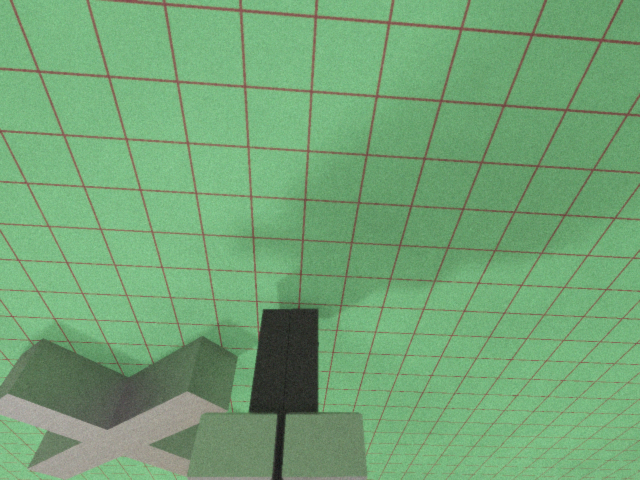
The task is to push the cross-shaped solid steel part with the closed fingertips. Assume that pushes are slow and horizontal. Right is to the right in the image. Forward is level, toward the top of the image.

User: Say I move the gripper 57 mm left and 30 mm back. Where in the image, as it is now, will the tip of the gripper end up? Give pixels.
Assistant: [150, 371]

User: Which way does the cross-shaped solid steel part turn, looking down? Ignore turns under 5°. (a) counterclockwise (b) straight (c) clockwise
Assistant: a

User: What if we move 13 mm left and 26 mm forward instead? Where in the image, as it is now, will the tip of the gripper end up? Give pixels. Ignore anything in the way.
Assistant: [243, 272]
